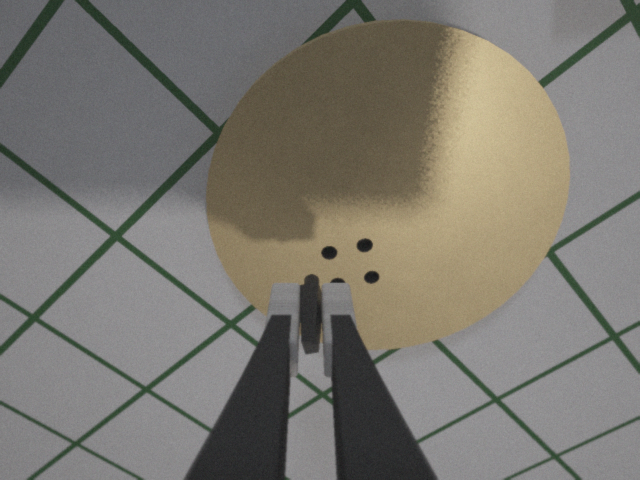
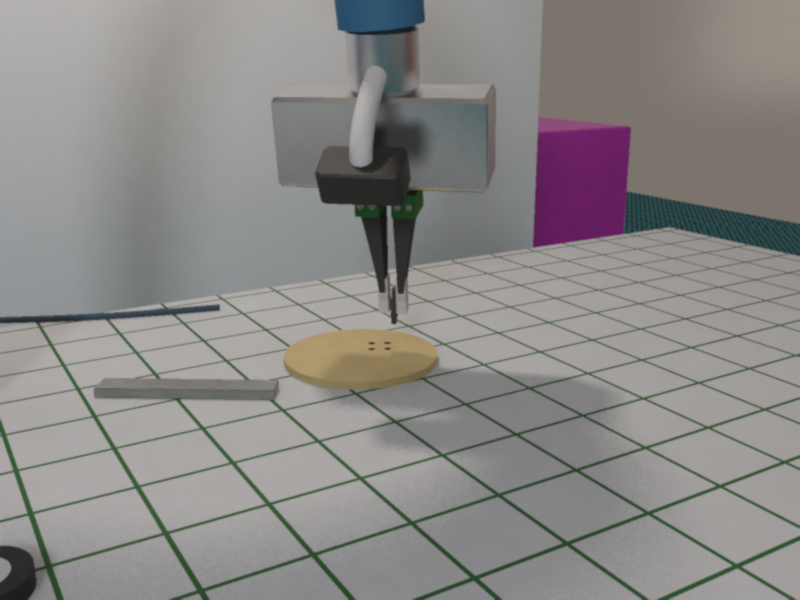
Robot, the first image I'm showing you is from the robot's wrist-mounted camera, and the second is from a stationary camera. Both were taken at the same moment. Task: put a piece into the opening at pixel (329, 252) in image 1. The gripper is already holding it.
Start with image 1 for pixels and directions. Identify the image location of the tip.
(311, 280)

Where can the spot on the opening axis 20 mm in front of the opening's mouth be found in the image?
(331, 288)

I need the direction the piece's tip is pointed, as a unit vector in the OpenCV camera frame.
[0.02, -0.50, 0.87]

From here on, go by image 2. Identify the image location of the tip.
(394, 323)

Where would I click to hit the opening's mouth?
(387, 348)

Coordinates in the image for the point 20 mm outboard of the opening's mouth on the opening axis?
(387, 323)

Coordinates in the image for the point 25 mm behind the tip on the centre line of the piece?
(394, 290)

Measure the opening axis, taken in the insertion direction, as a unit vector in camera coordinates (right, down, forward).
[0.00, 0.96, 0.28]

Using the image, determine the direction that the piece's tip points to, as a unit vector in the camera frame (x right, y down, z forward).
[-0.01, 0.96, 0.29]

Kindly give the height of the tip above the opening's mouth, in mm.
21.6 mm

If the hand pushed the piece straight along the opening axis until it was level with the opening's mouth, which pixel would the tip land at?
(394, 351)

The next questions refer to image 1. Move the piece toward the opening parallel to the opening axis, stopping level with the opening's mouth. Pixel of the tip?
(311, 241)

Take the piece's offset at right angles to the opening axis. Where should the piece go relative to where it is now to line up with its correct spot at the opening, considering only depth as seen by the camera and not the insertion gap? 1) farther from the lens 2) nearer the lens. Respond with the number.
1

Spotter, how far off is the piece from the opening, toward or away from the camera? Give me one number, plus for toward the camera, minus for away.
+4.5 mm

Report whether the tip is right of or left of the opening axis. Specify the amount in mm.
left, 5.7 mm

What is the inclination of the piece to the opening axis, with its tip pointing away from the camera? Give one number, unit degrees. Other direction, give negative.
0

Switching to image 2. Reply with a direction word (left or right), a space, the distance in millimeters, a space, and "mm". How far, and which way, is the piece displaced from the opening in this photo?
right 4.8 mm

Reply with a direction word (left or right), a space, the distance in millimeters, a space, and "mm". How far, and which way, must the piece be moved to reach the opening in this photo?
left 4.8 mm
